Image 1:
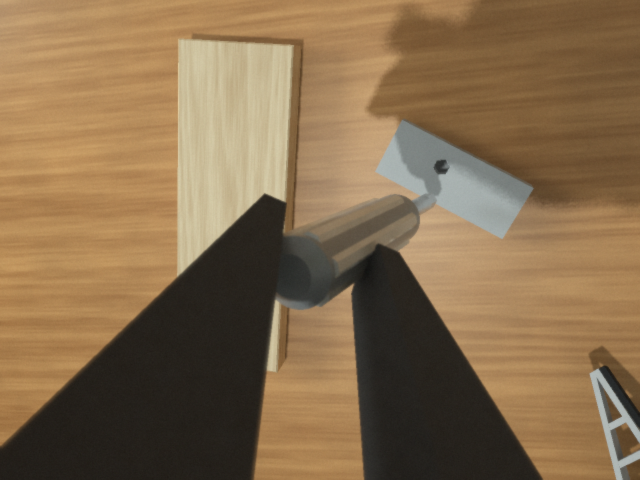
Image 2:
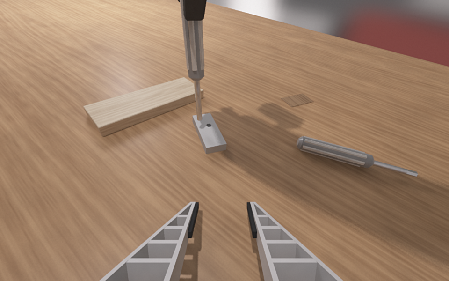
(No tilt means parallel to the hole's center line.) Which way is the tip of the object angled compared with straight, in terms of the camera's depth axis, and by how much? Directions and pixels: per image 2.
Toward the camera, 9°
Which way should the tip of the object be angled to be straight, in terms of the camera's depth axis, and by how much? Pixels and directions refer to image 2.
Away from the camera, 9°
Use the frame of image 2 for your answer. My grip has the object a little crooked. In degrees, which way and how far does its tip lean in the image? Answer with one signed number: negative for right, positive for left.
-5°
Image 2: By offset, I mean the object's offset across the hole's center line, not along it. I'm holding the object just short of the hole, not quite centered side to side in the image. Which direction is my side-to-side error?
Leftward.
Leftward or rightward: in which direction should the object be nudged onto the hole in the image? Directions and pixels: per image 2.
Rightward
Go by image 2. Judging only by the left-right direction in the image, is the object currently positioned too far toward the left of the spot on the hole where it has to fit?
Yes
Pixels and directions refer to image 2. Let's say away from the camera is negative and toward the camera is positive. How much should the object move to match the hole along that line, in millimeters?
-5.1 mm
